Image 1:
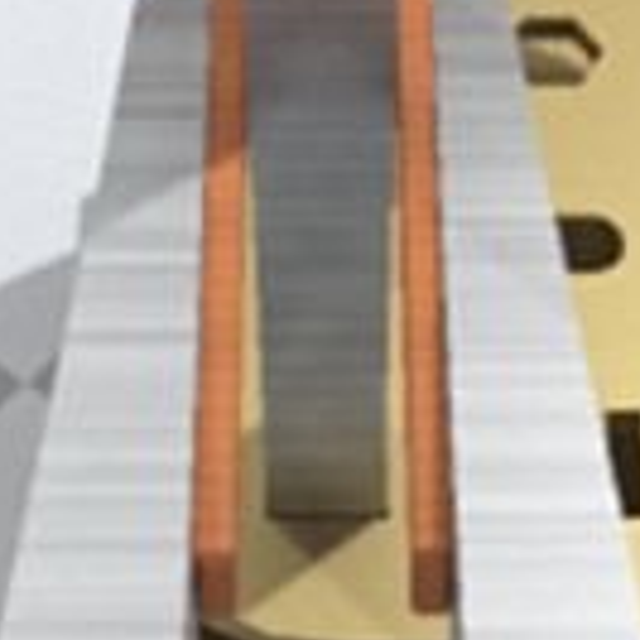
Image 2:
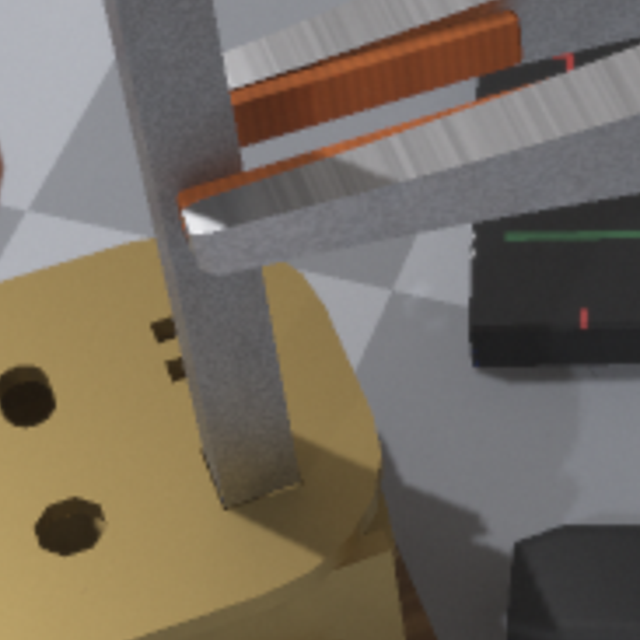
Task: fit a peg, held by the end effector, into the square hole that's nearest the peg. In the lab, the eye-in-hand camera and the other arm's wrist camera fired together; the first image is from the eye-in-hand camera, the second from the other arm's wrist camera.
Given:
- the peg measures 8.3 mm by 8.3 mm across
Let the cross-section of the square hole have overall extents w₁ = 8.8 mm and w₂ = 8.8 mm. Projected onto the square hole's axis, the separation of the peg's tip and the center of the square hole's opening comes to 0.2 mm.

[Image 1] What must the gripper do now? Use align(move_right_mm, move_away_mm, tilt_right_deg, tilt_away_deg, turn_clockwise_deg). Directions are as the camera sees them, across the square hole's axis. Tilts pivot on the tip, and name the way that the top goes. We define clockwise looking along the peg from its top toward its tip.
align(0.0, 0.0, 0, 0, 0)
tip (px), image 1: (325, 464)
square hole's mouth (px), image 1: (326, 465)
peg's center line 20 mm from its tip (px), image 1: (323, 303)
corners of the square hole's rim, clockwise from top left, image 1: (265, 414), (386, 413), (388, 519), (263, 520)
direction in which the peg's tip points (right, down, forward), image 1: [-0.01, 0.64, 0.77]
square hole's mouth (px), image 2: (251, 466)
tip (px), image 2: (251, 466)
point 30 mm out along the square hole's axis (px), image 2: (214, 285)
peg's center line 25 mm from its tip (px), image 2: (221, 316)
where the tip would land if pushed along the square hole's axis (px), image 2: (251, 467)
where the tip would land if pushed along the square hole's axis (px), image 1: (325, 465)
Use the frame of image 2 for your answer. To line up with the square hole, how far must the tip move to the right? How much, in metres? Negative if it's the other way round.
0.0000
